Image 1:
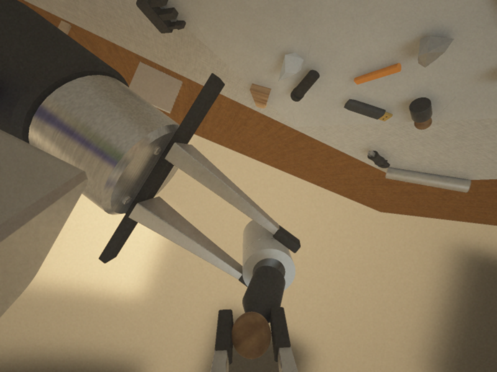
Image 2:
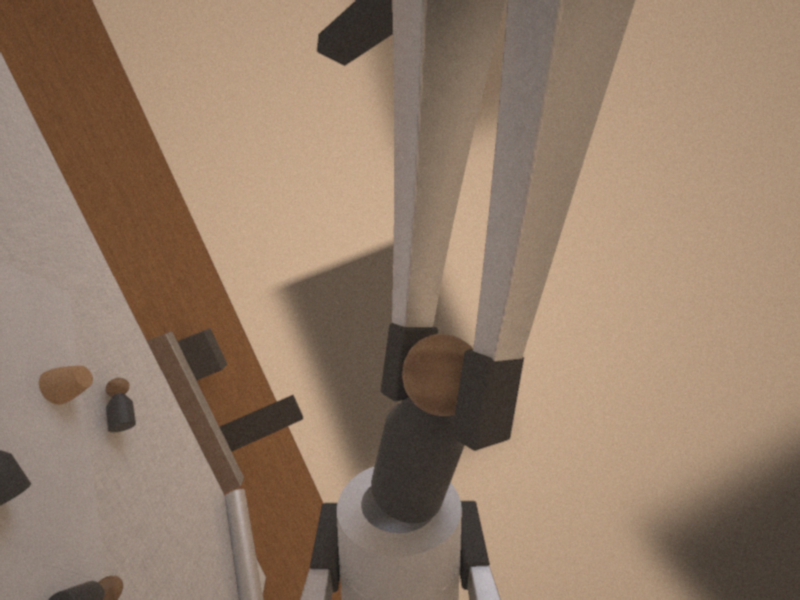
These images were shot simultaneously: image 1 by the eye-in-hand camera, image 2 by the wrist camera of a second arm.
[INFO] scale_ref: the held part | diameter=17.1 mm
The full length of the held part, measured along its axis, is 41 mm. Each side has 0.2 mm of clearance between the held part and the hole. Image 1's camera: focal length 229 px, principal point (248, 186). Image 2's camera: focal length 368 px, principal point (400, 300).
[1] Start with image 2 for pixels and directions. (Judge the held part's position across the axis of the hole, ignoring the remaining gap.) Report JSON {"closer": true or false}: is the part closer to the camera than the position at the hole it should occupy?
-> {"closer": false}
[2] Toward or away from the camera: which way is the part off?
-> Away from the camera
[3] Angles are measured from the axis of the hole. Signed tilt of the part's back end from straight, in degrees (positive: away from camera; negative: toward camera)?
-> -14°
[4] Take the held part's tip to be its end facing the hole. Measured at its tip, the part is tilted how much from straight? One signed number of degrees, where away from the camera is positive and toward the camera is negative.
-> +14°
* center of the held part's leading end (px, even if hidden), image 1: (269, 279)
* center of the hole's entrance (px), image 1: (268, 272)
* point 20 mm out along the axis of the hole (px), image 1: (273, 300)
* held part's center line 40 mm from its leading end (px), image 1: (245, 350)
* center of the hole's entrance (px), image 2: (399, 501)
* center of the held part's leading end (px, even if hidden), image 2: (407, 488)
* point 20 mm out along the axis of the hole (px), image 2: (398, 422)
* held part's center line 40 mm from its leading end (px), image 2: (451, 343)
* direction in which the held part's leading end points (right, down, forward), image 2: [-0.20, 0.88, 0.43]
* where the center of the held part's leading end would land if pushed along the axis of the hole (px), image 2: (407, 497)
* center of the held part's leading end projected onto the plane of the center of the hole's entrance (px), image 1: (268, 276)
